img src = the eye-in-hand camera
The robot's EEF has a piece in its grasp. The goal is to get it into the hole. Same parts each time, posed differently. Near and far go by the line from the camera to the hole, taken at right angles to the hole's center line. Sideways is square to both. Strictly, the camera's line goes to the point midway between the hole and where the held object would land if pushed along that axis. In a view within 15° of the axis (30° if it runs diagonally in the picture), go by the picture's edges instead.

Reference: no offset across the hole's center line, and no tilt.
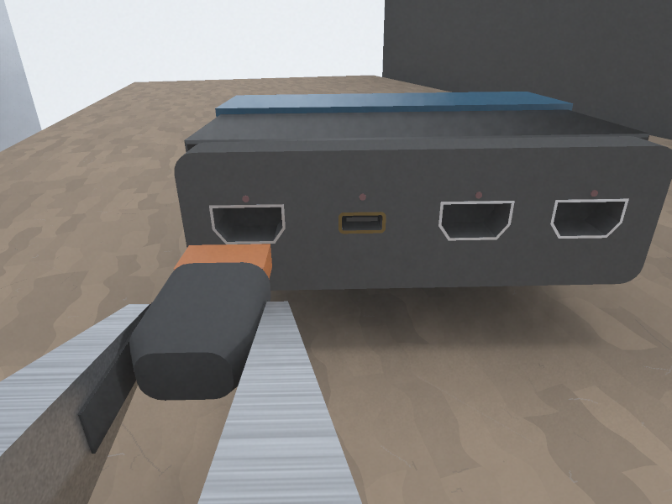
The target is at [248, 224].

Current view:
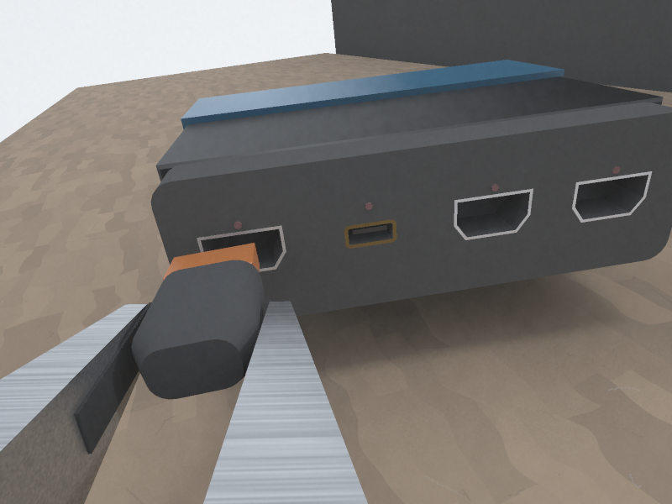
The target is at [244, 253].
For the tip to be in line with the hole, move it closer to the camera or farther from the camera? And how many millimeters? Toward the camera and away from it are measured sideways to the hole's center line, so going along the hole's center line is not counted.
closer, 1.7 mm
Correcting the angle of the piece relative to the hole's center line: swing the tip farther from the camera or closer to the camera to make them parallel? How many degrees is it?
closer, 6°
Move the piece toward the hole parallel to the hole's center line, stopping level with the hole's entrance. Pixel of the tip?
[222, 255]

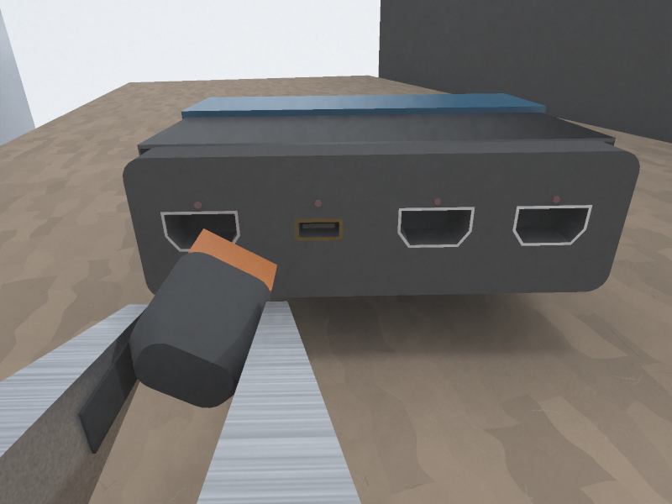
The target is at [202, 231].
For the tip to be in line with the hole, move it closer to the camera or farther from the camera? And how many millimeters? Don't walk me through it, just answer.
farther, 7.3 mm
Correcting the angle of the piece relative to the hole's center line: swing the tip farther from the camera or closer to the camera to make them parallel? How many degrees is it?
0°
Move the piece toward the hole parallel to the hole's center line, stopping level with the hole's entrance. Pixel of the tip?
[246, 229]
